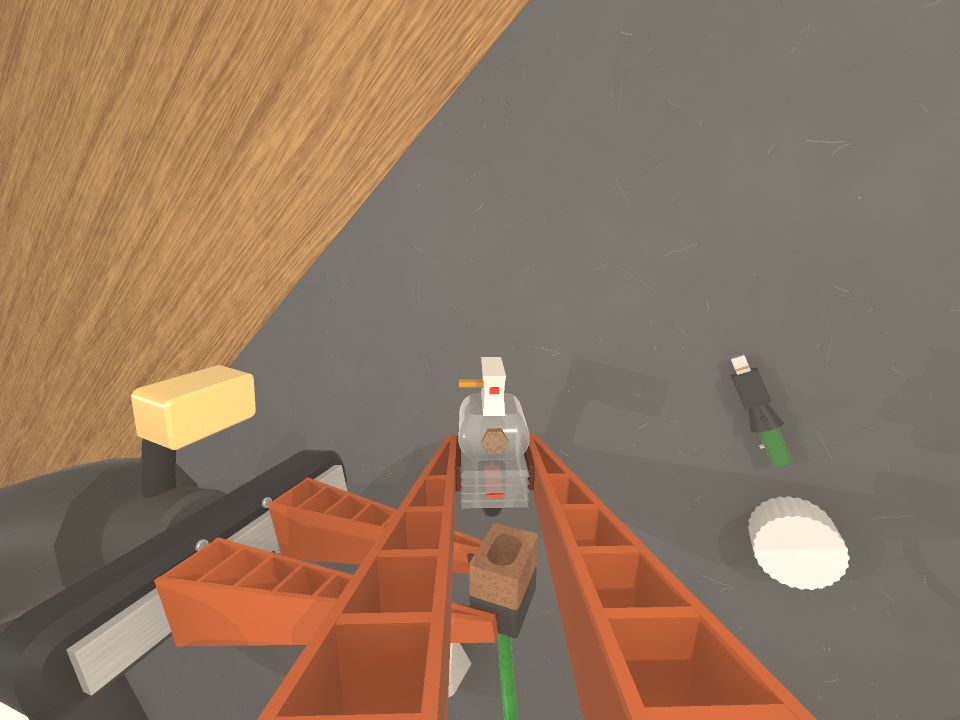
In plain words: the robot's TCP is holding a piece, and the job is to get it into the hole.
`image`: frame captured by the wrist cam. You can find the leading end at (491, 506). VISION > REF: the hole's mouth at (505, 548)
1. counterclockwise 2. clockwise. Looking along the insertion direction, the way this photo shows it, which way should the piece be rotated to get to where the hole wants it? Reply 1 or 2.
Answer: 2

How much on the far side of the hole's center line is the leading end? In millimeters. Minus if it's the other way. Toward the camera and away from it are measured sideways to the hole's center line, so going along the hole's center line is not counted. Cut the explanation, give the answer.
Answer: -1

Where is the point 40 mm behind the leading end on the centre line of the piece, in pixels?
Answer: (492, 389)

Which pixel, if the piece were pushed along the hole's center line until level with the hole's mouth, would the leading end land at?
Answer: (491, 550)
